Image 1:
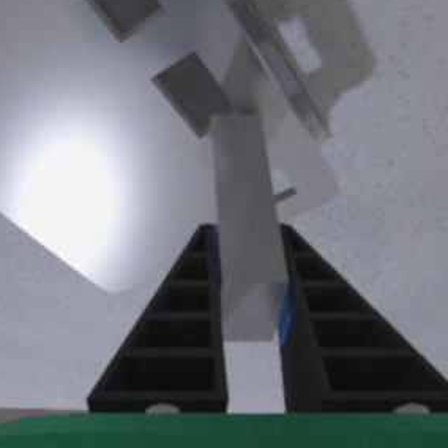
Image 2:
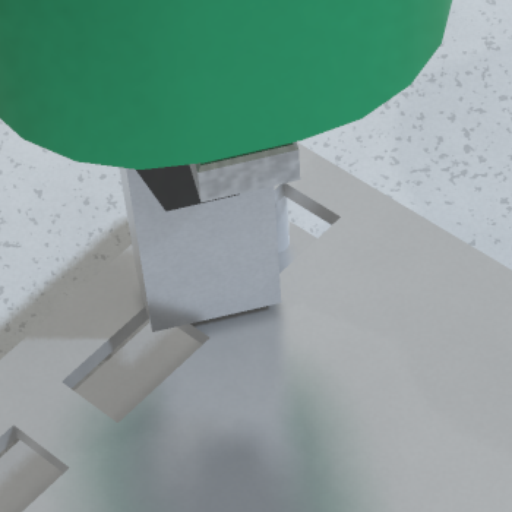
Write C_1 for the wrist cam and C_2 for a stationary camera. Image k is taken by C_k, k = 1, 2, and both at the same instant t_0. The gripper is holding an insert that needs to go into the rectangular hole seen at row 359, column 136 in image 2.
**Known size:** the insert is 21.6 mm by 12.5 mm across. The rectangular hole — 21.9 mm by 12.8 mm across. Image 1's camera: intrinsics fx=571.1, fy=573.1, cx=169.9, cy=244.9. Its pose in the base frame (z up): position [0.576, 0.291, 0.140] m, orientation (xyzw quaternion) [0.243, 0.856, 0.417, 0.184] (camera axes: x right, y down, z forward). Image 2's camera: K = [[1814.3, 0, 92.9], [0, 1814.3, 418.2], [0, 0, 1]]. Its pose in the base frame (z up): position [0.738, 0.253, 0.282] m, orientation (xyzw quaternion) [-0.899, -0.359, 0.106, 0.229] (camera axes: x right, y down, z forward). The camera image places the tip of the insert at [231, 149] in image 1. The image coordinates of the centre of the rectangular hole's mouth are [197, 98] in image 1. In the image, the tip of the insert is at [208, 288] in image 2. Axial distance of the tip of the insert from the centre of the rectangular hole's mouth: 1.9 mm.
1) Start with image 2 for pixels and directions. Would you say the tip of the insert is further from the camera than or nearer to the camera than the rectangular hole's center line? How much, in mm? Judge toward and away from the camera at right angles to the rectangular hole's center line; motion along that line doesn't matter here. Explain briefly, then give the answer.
Image 2: tip at [208, 288], rectangular hole at [136, 359]
Image 1: tip at [231, 149], rectangular hole at [197, 98]
Let g be the gap along the axis, d the offset away from image 2's camera, and s the offset to the right in image 2
s ≈ 13.3 mm
In image 2 it looks 9.5 mm out along the axis: 0.6 g + 0.8 d - 0.03 s = 9.5
In image 1 it looks 8.4 mm across the axis (right is positive): 0.98 d - 0.18 s = 8.4
Solving: g = 1.8 mm, d = 11.0 mm
Answer: 11.0 mm further
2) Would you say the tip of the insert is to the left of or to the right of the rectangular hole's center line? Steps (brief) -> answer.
Tip at [208, 288], rectangular hole at [136, 359]
Gap along the axis ≈ 1.9 mm
Pushed straight in, it lands at [209, 295]
Its miss has a component of 81.4 px to the right
Scale that way ≈ 6.1 px/mm
Offset = 81.4 / 6.1 = 13.3 mm
Answer: right
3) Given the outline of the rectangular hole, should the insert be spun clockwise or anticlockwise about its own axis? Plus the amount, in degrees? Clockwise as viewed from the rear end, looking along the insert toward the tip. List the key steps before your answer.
Across its tip, its midline runs from [144, 303] to [271, 274]
Matched to the rectangular hole, that would run from [163, 329] to [251, 249]
So it's rolled about 35° clockwise
Answer: 35° anticlockwise
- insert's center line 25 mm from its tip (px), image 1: [239, 219]
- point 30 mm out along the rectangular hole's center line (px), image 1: [201, 183]
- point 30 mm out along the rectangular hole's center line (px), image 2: [115, 240]
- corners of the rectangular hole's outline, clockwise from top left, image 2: [61, 381], [153, 298], [210, 337], [117, 423]
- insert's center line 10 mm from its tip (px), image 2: [203, 249]
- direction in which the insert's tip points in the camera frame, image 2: [0.12, 0.56, 0.82]
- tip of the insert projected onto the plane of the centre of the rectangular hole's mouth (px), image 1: [231, 144]
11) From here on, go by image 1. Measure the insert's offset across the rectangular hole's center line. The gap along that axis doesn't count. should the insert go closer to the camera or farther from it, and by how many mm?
closer to the camera, 15.4 mm
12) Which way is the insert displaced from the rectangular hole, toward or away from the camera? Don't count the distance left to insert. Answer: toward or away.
away
